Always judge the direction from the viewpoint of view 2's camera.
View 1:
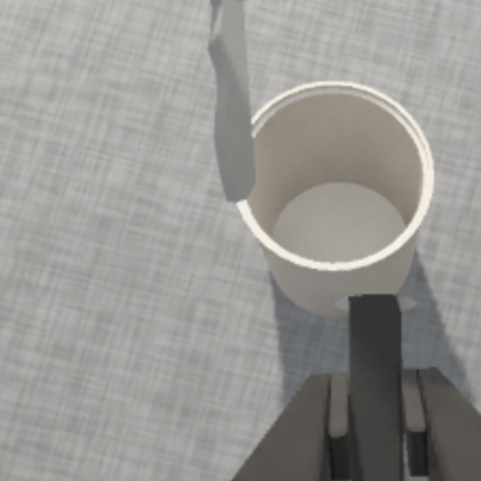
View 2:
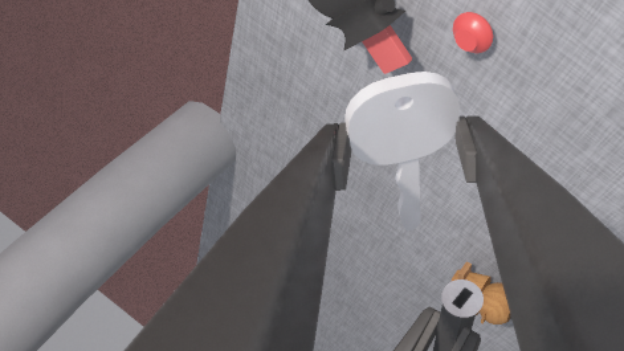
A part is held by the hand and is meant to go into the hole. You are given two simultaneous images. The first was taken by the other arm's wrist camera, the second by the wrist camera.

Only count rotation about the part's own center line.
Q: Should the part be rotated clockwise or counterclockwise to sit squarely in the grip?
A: Clockwise
